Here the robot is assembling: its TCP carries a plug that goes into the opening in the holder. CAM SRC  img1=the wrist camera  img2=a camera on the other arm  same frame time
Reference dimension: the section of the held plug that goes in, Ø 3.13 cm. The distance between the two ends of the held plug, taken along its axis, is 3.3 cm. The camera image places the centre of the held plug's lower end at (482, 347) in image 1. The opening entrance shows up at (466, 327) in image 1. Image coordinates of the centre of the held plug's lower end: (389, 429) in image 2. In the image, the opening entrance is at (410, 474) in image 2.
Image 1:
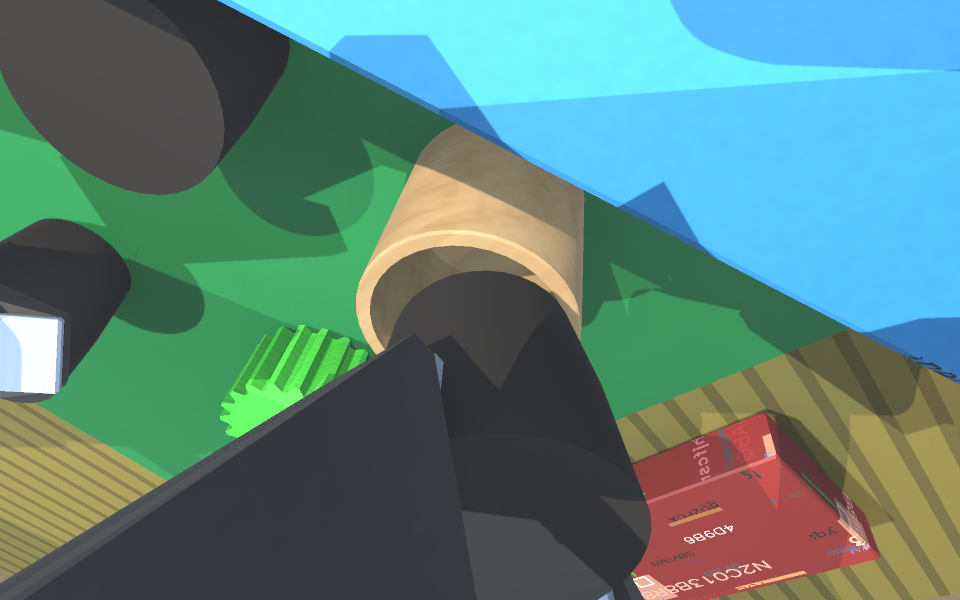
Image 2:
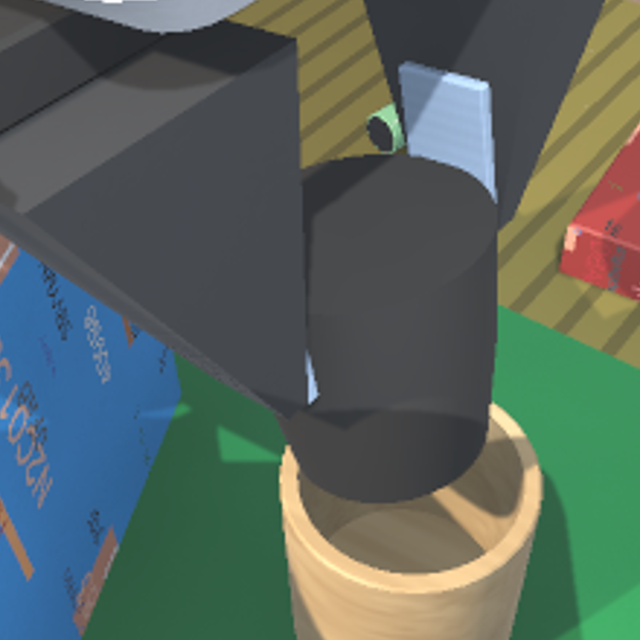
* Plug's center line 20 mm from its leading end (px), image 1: (487, 449)
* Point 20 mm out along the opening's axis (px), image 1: (442, 425)
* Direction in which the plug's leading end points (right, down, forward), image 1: [-0.03, -0.56, 0.83]
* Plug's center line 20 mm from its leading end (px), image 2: (369, 314)
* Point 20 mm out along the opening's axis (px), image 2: (416, 381)
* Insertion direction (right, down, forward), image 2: [0.01, 0.66, 0.75]
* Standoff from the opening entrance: 6.6 mm
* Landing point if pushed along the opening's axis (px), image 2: (388, 457)
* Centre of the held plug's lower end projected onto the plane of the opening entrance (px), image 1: (488, 318)

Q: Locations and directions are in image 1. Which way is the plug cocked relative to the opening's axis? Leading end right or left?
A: Left

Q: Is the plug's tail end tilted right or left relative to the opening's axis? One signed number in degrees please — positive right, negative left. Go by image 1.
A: 9

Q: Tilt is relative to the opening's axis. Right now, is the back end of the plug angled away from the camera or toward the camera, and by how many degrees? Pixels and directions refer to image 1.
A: Toward the camera, 7 degrees

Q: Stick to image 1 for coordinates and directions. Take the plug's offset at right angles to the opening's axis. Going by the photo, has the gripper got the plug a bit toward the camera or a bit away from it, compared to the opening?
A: A bit toward the camera, 2.8 mm.

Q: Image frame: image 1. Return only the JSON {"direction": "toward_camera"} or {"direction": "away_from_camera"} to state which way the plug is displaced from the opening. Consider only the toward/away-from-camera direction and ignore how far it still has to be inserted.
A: {"direction": "toward_camera"}
